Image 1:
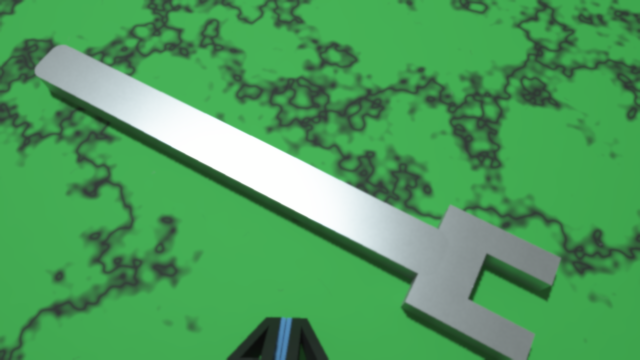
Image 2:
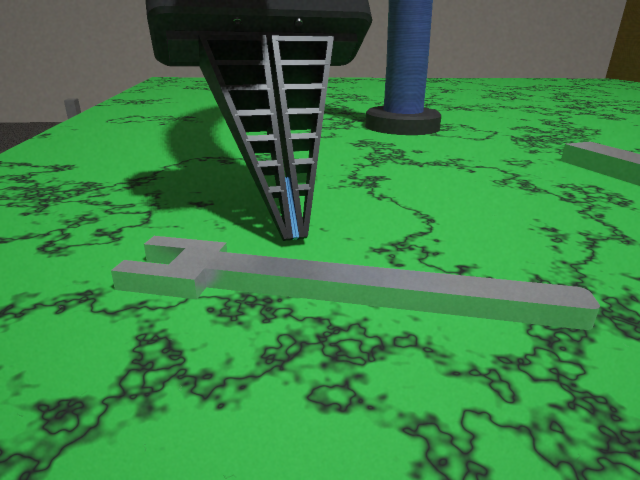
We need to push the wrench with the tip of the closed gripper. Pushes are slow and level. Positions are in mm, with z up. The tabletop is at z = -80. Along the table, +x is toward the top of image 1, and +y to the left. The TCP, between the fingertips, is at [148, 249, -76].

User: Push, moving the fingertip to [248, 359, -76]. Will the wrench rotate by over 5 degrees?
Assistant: No.
